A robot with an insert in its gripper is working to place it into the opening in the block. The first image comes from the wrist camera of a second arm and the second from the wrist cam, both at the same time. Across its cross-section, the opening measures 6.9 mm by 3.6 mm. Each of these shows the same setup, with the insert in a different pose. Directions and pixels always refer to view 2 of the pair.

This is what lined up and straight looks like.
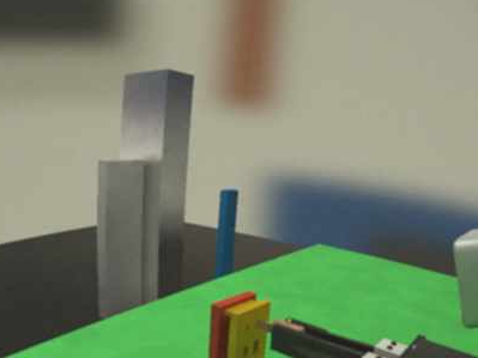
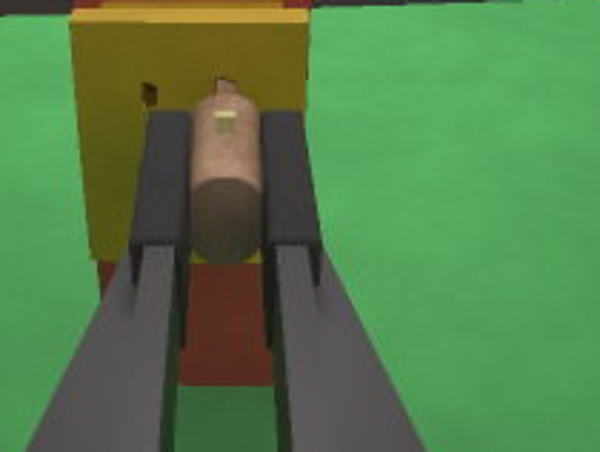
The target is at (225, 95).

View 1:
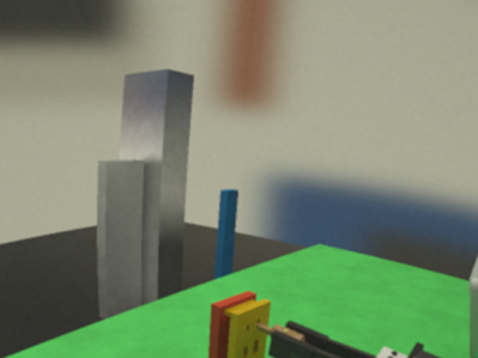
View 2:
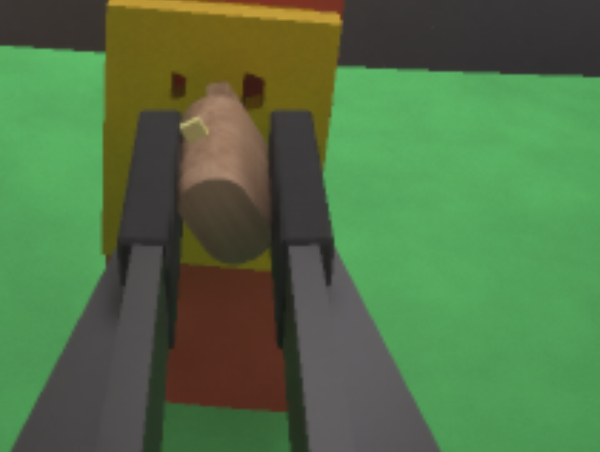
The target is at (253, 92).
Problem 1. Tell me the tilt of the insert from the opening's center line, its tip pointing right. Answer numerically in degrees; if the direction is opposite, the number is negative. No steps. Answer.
-3
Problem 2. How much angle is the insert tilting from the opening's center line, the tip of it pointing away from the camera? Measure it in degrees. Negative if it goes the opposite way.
-5
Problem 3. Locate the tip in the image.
(225, 96)
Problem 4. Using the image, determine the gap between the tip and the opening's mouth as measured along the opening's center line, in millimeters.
2

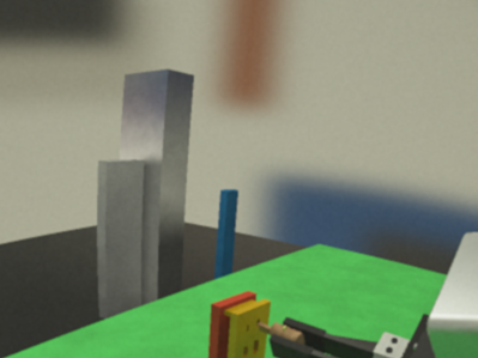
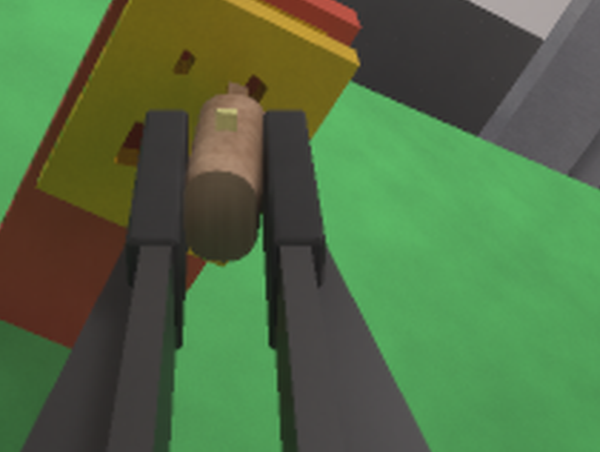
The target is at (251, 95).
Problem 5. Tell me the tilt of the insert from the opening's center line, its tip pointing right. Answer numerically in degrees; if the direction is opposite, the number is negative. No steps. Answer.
5
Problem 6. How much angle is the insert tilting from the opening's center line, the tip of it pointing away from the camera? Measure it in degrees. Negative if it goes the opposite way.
2
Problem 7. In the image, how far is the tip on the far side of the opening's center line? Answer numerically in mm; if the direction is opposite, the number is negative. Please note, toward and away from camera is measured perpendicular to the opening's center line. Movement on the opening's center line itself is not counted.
-1
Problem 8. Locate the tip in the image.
(238, 99)
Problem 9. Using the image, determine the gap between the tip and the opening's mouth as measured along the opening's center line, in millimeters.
3
